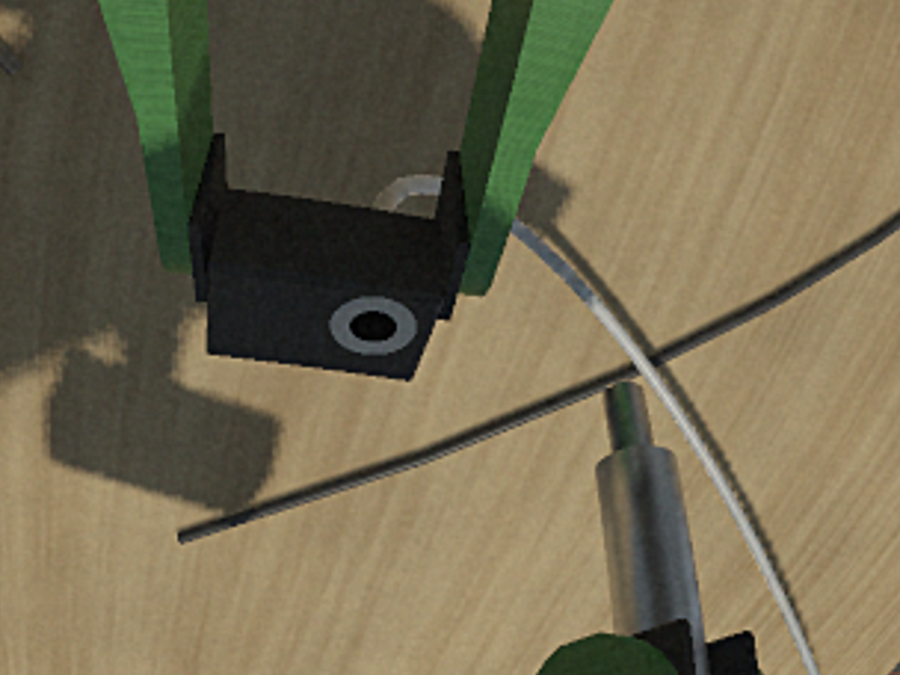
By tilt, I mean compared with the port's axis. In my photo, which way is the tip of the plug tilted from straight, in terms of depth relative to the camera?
Toward the camera
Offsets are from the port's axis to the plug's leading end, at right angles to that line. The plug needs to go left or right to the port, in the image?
Left
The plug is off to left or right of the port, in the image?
Right
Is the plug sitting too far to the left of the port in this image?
No
